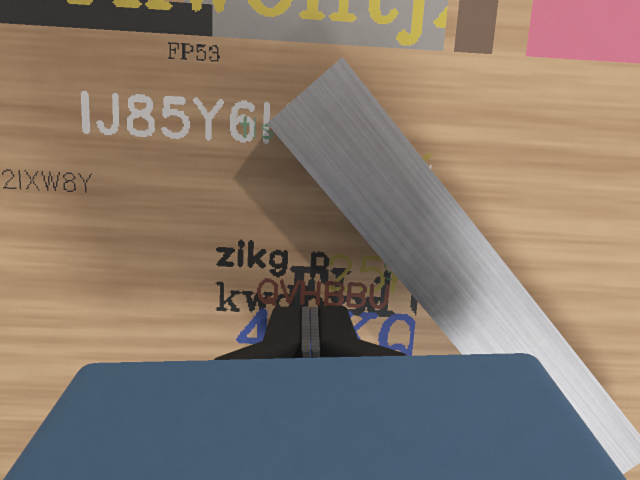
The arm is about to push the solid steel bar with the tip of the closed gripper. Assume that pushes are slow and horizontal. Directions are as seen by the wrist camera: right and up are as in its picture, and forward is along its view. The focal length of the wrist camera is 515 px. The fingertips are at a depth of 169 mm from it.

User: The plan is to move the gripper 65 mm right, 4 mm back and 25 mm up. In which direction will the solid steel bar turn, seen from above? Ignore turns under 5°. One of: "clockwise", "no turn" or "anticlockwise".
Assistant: clockwise

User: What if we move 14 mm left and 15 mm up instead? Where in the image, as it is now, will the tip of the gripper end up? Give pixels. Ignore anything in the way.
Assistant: (266, 289)

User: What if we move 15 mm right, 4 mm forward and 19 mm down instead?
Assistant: (353, 388)

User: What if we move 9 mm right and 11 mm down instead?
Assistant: (337, 369)

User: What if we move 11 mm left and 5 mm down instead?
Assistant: (277, 349)
